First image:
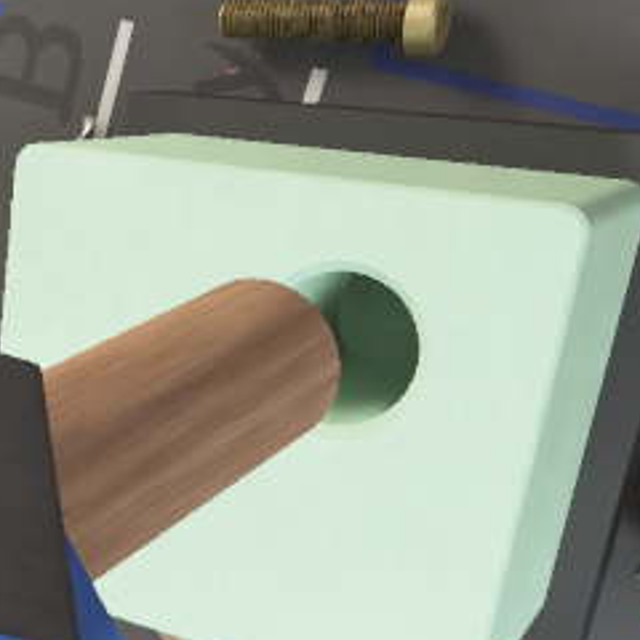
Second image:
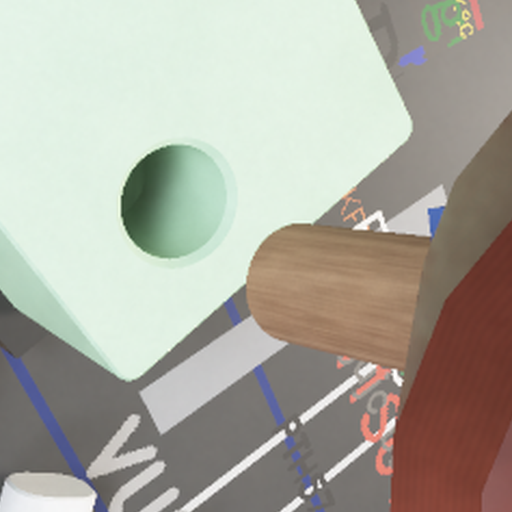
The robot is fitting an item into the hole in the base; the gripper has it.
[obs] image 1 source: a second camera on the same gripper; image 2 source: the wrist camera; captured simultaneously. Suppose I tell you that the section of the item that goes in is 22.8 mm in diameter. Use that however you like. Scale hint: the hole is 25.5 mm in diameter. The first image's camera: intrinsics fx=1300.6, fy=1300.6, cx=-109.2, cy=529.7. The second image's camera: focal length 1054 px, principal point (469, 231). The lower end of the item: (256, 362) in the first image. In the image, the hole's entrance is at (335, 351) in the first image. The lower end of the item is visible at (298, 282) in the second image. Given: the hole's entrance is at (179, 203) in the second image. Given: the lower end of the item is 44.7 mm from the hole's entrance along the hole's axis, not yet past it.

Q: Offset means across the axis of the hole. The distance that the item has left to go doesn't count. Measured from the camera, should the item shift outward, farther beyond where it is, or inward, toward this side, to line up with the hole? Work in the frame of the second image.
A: Inward
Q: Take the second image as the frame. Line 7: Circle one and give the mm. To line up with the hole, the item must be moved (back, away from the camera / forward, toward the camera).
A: Forward, toward the camera, 3.7 mm
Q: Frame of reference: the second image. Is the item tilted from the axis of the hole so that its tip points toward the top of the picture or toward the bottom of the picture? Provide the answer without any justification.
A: down
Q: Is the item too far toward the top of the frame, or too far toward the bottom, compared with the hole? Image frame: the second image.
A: Too far toward the bottom
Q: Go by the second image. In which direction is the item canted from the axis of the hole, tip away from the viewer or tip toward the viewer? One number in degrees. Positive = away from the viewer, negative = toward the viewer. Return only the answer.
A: 4
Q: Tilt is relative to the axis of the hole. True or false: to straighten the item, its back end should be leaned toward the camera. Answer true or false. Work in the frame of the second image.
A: false
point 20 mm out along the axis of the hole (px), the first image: (291, 372)
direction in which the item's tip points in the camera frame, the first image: [0.65, -0.36, 0.67]
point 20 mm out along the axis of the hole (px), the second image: (227, 221)
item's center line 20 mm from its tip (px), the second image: (361, 294)
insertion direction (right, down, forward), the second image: [-0.68, -0.20, 0.70]
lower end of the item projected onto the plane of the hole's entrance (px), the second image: (182, 234)
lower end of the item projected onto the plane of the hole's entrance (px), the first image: (362, 316)
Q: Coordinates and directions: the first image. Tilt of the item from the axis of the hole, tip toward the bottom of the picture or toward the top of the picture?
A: up
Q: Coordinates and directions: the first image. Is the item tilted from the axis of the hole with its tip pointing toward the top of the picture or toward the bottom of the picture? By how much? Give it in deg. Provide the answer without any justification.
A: 3 degrees up
